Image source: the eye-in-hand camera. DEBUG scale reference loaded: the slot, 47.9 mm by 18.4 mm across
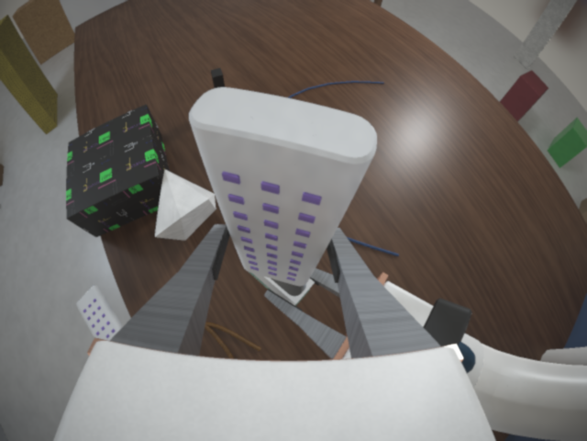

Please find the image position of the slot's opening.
[280, 271]

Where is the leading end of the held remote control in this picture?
[276, 268]

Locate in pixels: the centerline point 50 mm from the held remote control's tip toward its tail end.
[276, 242]

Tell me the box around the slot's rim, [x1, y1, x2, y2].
[254, 248, 306, 295]

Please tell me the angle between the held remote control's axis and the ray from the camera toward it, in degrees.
15°

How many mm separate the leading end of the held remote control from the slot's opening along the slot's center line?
Hard to tell from nearly end-on: roughly 27 to 50 mm. A side view would settle it.

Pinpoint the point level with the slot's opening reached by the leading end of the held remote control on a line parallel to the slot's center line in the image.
[275, 277]

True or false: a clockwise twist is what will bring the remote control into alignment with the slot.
True

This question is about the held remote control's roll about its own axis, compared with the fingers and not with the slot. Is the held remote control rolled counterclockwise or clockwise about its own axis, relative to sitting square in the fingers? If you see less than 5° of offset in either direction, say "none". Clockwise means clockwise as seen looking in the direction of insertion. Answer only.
clockwise

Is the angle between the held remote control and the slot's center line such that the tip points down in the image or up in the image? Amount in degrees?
down, 3°

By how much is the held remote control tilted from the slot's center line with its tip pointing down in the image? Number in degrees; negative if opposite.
+3

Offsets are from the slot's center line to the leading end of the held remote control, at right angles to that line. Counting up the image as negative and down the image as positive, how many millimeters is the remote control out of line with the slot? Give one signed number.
+4.7 mm

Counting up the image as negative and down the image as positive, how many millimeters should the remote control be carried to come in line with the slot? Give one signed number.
-4.7 mm

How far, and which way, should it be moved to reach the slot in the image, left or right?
3.4 mm right
